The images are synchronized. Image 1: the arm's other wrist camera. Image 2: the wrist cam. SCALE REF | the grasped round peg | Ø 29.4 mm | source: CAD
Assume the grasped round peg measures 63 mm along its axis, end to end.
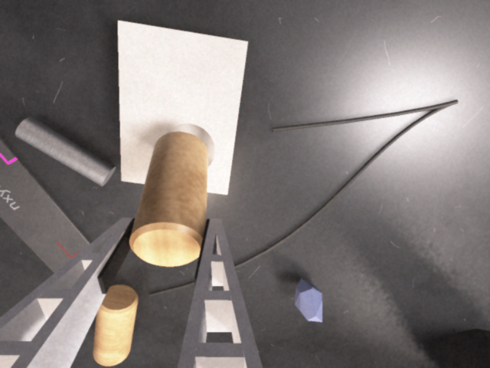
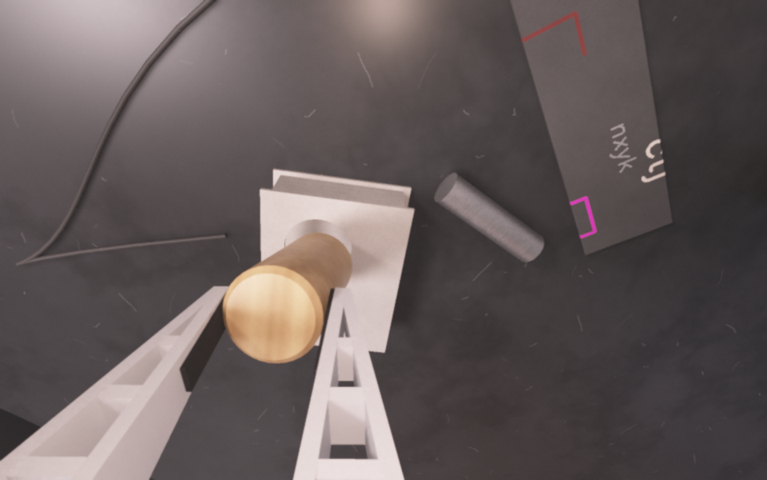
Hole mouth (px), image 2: x=318, y=248

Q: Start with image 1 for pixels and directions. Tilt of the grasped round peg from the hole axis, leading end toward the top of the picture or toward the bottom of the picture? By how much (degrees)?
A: Up, 21°

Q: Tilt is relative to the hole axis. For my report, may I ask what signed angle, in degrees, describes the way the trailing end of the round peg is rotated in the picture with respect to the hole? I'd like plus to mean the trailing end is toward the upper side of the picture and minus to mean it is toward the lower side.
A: -21°

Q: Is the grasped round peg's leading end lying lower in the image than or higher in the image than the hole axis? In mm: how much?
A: Higher, 1.6 mm

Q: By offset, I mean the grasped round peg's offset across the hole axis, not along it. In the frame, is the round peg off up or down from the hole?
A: up
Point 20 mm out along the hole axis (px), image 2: x=311, y=274

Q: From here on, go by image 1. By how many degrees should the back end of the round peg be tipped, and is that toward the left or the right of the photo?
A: 4°, toward the left.
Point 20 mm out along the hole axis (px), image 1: x=182, y=160
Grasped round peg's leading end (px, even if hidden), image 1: x=181, y=152
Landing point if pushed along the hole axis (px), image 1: x=185, y=146
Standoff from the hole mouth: 10.8 mm
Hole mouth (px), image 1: x=189, y=149
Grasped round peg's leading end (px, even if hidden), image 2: x=319, y=265
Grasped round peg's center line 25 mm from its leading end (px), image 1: x=177, y=183
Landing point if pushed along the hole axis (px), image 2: x=322, y=251
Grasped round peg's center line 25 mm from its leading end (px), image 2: x=304, y=281

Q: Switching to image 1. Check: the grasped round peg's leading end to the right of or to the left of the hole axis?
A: Left

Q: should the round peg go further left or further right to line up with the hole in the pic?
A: further right

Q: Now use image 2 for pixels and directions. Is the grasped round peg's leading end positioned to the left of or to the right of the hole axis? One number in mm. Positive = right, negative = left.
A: 2.4

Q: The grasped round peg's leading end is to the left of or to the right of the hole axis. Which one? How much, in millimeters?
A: Right, 2.4 mm

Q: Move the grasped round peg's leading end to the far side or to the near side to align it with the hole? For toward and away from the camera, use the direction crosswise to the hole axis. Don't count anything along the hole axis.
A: Near side
